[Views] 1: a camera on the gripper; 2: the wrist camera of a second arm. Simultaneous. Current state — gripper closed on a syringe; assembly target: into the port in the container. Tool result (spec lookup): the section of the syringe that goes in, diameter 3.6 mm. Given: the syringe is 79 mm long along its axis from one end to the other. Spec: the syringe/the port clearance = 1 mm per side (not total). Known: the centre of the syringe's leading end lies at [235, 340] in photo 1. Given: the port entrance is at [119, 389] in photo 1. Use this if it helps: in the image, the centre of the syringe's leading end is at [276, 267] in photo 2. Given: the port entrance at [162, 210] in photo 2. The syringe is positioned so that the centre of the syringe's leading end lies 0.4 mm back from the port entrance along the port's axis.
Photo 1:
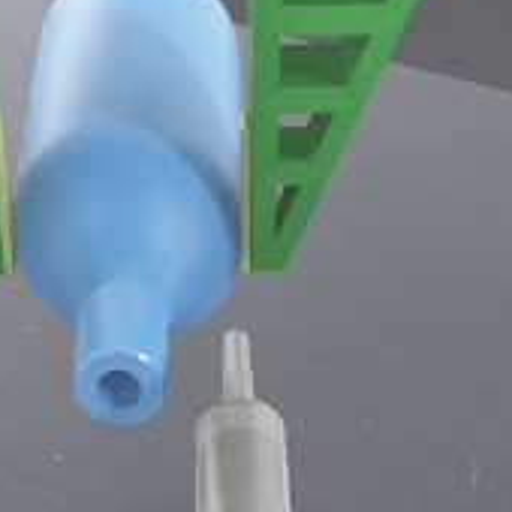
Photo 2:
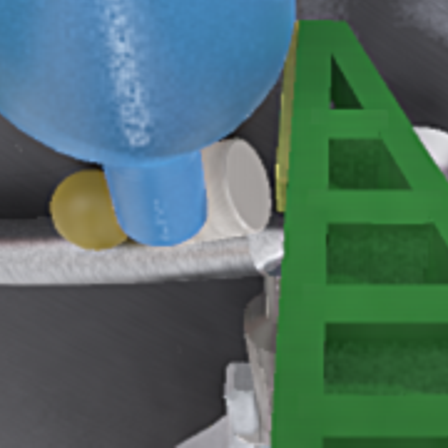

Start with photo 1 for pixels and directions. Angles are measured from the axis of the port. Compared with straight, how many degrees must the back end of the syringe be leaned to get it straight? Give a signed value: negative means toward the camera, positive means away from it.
-2°
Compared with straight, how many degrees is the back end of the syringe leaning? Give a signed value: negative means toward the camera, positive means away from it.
+2°
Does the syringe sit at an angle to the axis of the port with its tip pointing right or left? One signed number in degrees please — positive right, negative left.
0
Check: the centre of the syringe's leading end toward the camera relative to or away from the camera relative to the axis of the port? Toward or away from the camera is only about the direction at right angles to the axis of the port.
toward
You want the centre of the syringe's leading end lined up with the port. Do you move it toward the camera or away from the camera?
away
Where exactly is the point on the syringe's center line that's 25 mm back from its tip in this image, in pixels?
[241, 476]
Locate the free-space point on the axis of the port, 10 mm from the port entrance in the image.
[116, 438]
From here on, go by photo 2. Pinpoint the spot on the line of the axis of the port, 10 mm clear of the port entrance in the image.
[170, 247]
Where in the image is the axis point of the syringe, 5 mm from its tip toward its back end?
[278, 283]
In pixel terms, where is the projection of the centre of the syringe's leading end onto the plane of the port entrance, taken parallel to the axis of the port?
[276, 265]
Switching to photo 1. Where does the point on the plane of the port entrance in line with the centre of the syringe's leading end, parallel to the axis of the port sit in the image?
[235, 338]
